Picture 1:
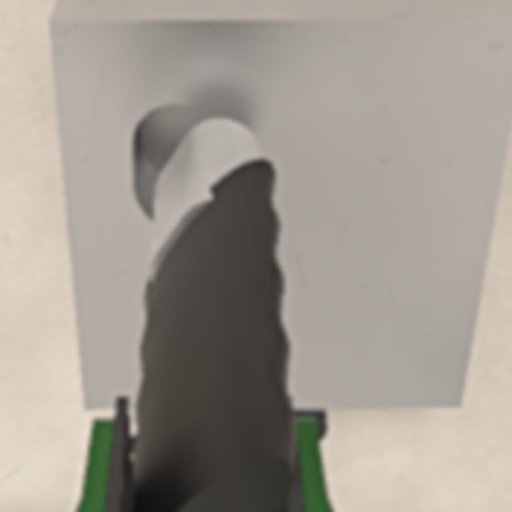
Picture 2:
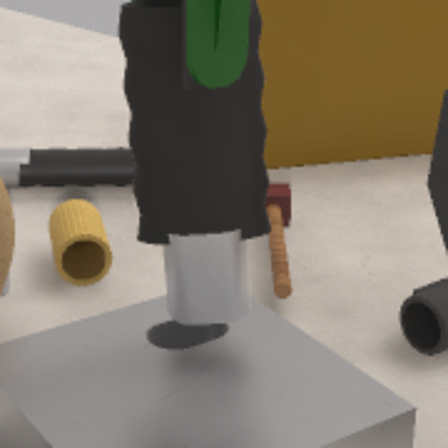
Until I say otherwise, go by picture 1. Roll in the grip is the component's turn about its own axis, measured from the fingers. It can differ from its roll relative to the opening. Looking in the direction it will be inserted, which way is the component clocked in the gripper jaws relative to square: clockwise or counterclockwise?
Clockwise

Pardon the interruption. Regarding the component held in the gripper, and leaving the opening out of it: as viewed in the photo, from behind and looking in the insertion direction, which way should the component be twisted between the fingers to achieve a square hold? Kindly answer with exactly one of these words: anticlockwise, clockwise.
anticlockwise

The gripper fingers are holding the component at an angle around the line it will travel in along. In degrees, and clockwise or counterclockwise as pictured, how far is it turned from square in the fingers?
32.0 degrees, clockwise

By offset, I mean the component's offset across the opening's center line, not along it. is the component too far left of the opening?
no

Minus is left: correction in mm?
-5.1 mm

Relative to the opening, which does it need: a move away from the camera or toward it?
away

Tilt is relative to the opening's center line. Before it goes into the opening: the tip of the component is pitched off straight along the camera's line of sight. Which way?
Toward the lens

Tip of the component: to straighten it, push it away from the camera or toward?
Away

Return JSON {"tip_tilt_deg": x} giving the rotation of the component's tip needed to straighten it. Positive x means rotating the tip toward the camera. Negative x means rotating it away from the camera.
{"tip_tilt_deg": -5.1}

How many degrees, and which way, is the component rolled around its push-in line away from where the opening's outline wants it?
32.0° clockwise.
